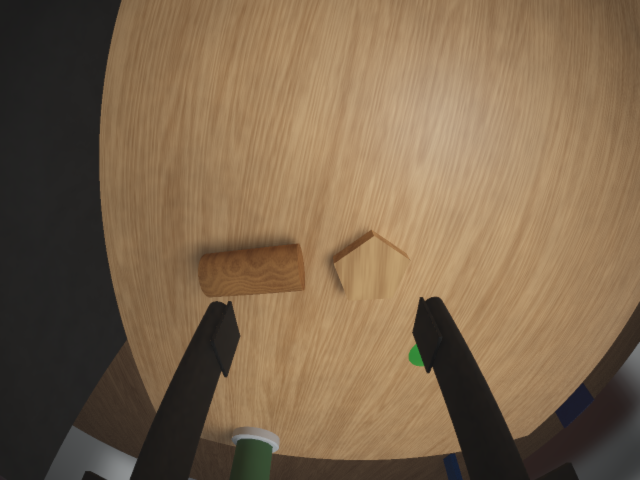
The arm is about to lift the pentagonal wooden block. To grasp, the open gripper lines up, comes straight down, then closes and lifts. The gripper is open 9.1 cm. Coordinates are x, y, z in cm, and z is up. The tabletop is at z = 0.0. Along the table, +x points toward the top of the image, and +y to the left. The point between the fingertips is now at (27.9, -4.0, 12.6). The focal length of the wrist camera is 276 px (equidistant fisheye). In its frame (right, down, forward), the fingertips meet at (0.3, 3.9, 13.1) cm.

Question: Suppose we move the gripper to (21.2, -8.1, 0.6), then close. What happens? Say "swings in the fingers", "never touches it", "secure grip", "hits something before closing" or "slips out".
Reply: secure grip

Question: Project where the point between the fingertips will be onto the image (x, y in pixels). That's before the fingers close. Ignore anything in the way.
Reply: (365, 291)

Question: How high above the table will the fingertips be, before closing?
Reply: 0.6 cm

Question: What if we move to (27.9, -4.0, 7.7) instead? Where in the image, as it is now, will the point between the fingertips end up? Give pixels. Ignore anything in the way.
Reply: (325, 269)

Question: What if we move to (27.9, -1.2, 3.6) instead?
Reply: (288, 242)

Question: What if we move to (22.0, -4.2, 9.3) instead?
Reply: (327, 351)

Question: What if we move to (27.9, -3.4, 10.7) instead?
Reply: (314, 296)

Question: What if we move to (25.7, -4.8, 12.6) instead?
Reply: (341, 350)

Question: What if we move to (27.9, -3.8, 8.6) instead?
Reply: (321, 276)

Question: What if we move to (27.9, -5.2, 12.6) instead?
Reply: (350, 319)

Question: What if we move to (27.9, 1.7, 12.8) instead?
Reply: (213, 318)
